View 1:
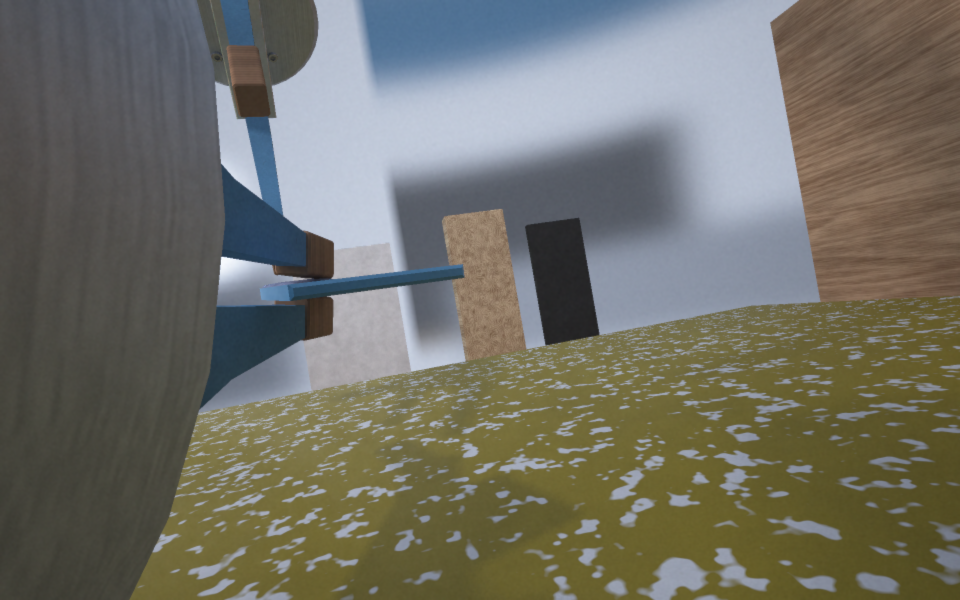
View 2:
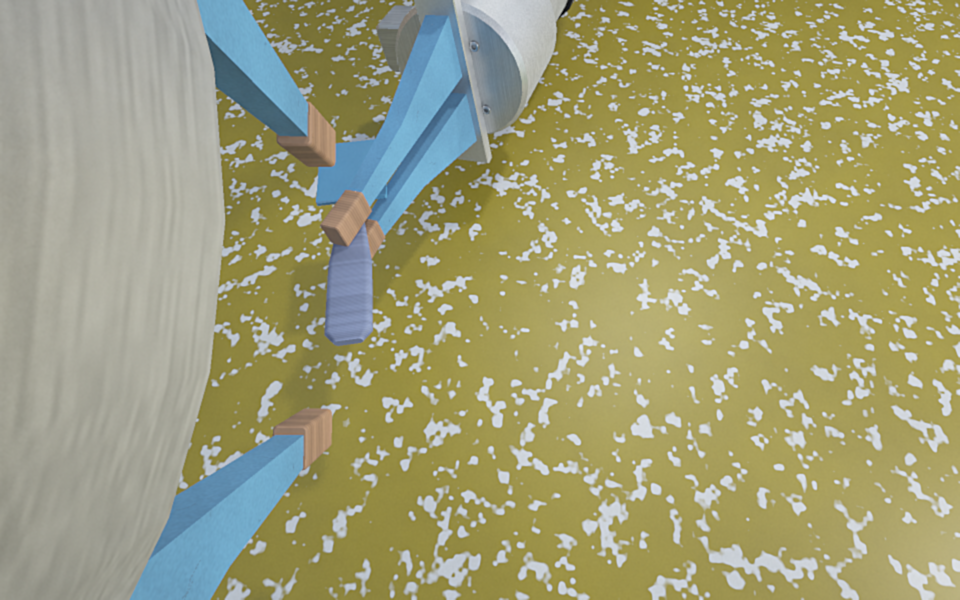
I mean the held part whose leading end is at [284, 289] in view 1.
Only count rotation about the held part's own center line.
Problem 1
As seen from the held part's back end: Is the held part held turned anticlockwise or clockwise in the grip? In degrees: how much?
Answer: 8.7 deg anticlockwise
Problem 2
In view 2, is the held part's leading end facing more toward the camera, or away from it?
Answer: Toward
